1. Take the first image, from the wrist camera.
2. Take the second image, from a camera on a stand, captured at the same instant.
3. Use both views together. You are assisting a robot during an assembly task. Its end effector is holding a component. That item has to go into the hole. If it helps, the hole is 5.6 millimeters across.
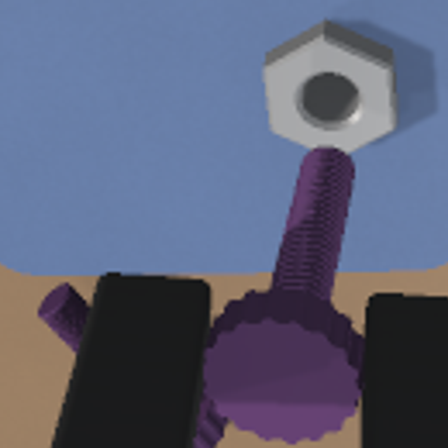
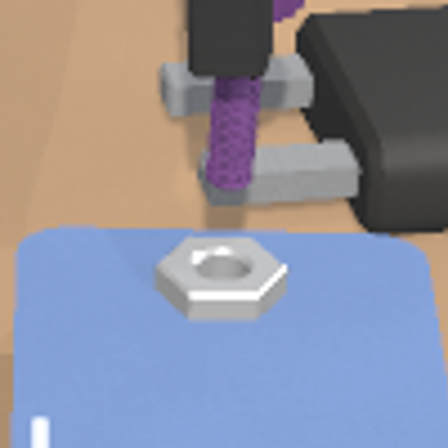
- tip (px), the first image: (328, 167)
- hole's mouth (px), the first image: (329, 101)
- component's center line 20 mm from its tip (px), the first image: (291, 333)
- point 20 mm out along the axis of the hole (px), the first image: (306, 240)
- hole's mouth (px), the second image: (221, 264)
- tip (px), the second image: (228, 178)
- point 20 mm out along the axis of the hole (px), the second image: (231, 95)
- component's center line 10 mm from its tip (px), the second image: (236, 95)
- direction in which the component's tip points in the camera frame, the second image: [-0.07, 0.81, 0.58]
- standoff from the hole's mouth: 9.9 mm
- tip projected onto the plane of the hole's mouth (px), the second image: (224, 260)
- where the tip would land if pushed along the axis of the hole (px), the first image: (338, 103)
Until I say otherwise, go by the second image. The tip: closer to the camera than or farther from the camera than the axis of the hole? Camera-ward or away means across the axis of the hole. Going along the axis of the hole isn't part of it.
farther
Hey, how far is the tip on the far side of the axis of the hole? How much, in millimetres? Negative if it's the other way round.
+0.8
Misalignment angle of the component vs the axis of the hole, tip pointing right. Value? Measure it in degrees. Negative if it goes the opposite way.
-2
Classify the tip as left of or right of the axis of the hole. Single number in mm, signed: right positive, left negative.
+0.2
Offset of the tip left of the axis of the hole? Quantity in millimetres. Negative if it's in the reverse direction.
-0.2
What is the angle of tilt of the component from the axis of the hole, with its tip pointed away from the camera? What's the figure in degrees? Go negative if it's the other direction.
+3
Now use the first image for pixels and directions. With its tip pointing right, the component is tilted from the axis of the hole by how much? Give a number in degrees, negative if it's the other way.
+3
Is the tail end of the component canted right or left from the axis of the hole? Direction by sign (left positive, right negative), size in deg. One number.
+3
